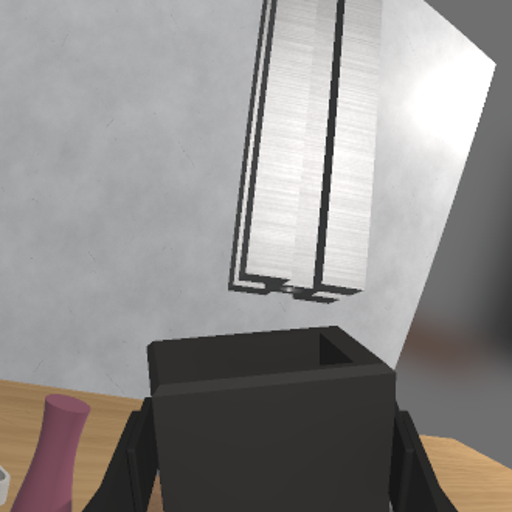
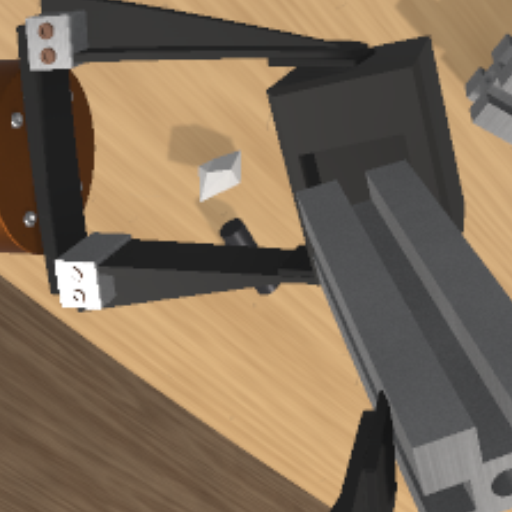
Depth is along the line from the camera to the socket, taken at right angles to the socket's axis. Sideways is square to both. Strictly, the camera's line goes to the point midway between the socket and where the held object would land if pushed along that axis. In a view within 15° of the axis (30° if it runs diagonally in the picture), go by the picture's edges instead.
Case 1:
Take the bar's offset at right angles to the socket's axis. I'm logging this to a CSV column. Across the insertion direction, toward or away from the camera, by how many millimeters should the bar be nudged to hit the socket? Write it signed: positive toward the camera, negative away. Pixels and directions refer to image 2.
2.3

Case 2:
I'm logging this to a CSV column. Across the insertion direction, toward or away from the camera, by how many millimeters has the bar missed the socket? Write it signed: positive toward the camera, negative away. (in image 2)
-2.3

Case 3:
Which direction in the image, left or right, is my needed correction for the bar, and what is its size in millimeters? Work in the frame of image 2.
Left, 3.0 mm

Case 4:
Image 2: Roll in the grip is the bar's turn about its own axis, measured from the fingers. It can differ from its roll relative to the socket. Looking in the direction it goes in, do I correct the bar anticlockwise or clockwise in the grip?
clockwise

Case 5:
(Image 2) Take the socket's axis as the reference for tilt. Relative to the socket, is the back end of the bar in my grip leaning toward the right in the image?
Yes

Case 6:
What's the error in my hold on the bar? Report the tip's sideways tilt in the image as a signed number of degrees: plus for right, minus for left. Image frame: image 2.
-22°

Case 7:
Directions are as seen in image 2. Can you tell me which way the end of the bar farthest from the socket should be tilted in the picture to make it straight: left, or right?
Left
